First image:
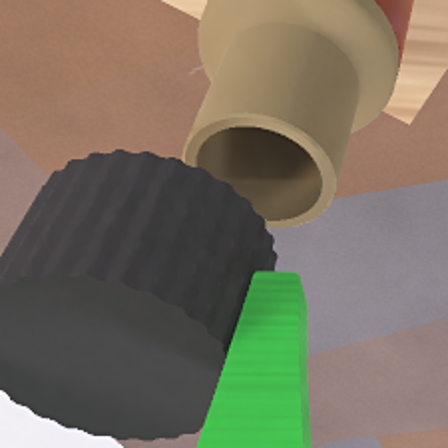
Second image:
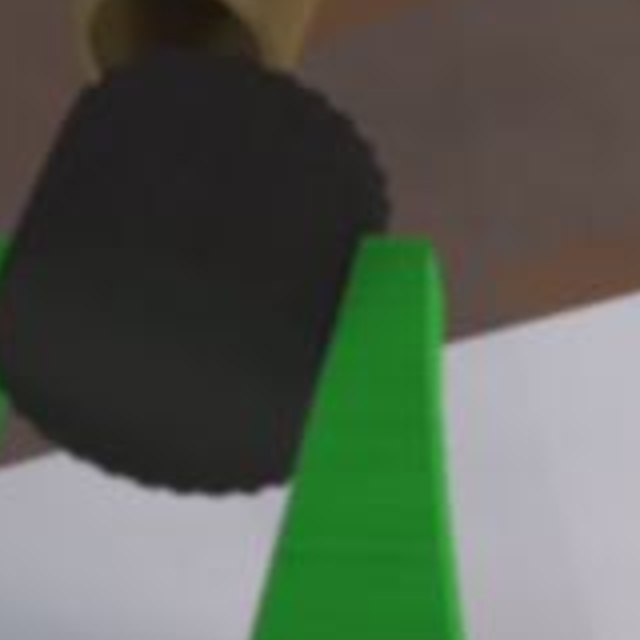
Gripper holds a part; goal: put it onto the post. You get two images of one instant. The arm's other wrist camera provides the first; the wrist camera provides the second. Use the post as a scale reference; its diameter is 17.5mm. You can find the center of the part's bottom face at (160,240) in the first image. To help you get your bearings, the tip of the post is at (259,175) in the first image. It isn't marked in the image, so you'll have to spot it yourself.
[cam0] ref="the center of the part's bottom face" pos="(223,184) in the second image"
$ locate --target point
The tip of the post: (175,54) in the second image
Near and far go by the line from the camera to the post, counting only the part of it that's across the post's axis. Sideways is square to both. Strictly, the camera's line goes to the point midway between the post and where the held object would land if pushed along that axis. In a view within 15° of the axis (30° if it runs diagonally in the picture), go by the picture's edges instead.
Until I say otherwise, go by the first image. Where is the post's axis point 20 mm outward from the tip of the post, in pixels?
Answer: (218,296)
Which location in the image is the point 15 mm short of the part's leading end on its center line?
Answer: (114,343)
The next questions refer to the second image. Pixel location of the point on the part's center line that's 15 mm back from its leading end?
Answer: (167,348)
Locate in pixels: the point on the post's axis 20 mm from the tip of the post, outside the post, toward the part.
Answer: (91,242)
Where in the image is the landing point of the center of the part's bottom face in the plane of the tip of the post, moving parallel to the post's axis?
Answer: (270,66)
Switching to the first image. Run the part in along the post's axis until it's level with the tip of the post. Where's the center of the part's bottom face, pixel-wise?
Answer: (191,165)
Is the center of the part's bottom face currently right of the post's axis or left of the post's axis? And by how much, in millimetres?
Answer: Left, 7 mm
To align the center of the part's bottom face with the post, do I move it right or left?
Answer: Right
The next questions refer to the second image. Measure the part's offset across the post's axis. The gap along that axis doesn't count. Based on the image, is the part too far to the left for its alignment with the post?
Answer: No
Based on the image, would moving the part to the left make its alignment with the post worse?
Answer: No
